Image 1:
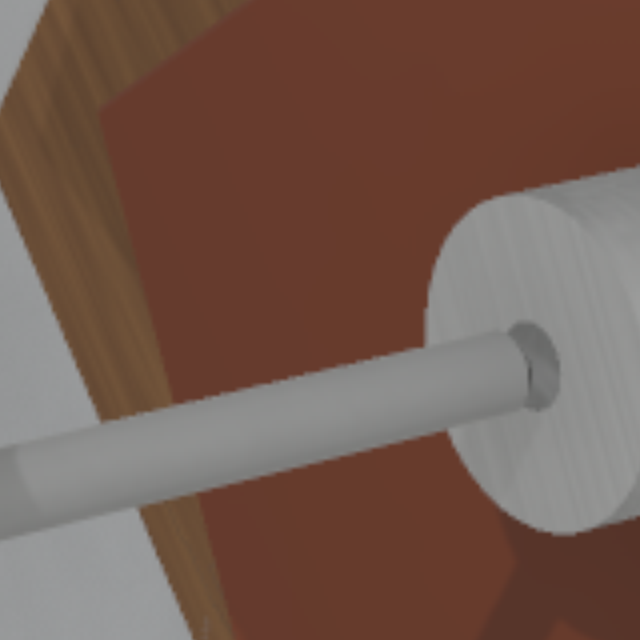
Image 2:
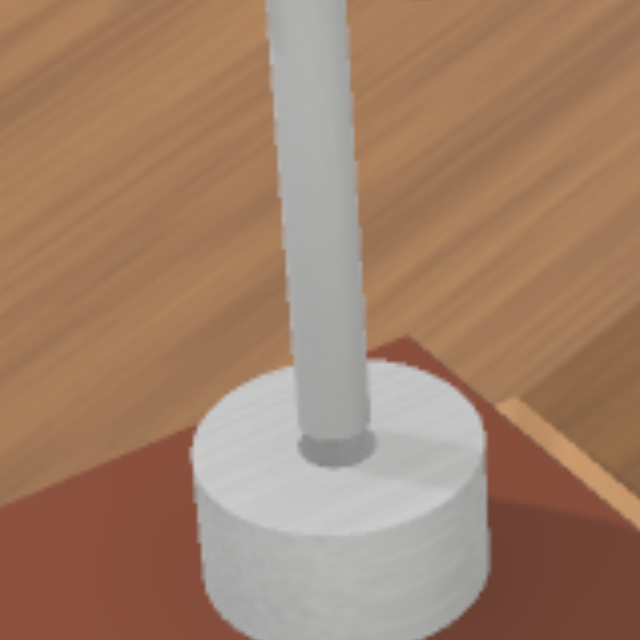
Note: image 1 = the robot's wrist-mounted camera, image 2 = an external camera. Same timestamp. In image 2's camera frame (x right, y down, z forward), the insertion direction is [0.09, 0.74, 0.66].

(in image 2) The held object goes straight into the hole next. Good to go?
Yes. It's lined up and straight, so push it straight in.
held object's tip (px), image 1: [513, 369]
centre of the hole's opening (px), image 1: [530, 366]
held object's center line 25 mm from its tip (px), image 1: [72, 476]
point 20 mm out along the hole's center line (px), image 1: [184, 450]
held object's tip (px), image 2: [334, 429]
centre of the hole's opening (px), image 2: [337, 444]
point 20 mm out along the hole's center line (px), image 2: [317, 158]
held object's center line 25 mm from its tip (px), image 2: [310, 64]
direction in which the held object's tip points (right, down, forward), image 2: [0.09, 0.74, 0.66]
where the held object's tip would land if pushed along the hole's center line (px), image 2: [335, 444]
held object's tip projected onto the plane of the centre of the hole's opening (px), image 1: [531, 364]
